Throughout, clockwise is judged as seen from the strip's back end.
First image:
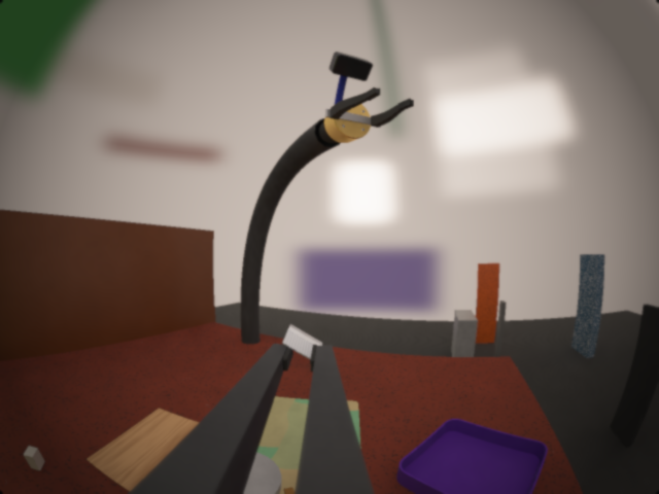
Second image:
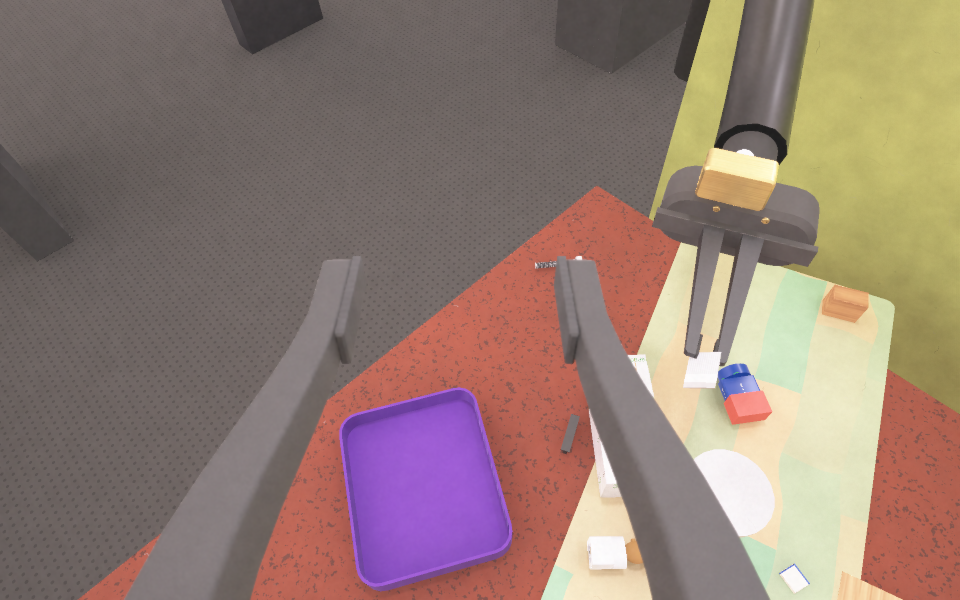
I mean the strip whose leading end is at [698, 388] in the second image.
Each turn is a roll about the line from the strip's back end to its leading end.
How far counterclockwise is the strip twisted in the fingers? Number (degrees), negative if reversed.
-32
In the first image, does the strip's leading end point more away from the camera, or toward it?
away
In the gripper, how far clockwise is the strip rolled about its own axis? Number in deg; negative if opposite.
32
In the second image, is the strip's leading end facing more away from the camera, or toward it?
toward
